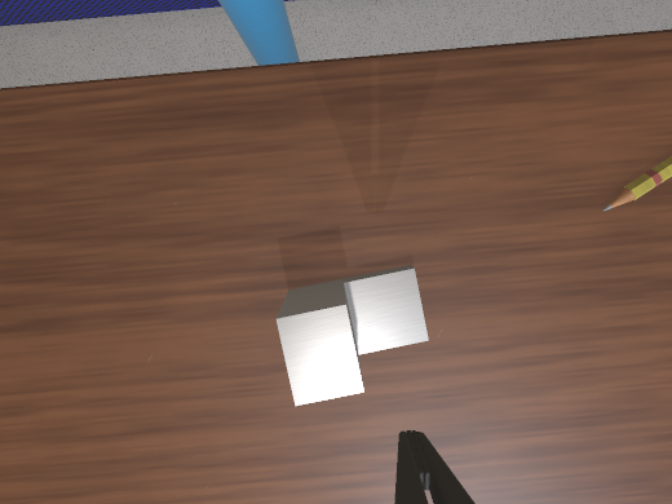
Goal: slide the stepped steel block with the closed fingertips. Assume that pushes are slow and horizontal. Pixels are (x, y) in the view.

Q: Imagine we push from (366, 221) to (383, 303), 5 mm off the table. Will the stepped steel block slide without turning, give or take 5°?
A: No
